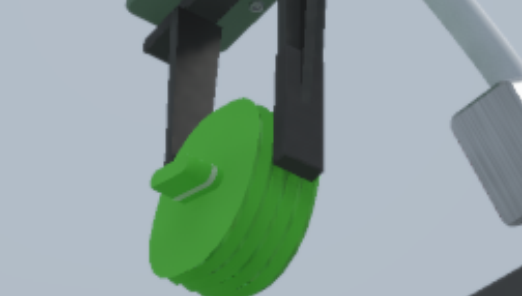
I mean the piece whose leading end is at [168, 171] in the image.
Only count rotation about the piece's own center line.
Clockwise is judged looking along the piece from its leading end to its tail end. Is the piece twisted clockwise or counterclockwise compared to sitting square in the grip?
Clockwise
